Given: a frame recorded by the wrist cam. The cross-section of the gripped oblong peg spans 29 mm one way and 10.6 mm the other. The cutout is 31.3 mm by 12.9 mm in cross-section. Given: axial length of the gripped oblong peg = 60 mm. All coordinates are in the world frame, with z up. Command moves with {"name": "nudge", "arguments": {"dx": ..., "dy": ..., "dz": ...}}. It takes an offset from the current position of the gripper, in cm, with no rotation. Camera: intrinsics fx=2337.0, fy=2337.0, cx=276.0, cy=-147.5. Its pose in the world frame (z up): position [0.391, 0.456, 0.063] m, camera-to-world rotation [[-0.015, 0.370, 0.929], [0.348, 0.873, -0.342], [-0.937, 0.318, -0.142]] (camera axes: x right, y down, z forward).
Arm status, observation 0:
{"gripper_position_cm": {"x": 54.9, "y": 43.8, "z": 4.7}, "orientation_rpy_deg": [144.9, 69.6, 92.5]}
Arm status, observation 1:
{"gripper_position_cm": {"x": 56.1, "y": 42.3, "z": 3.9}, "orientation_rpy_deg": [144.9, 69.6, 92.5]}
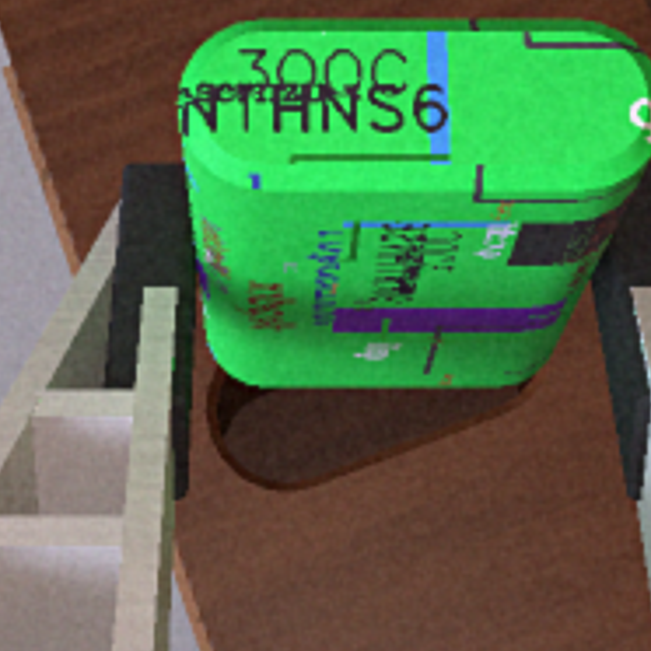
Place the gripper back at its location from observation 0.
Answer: {"name": "nudge", "arguments": {"dx": -1.2, "dy": 1.5, "dz": 0.8}}

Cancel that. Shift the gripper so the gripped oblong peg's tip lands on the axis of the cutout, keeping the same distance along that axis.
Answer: {"name": "nudge", "arguments": {"dx": 0.0, "dy": -0.1, "dz": -0.1}}
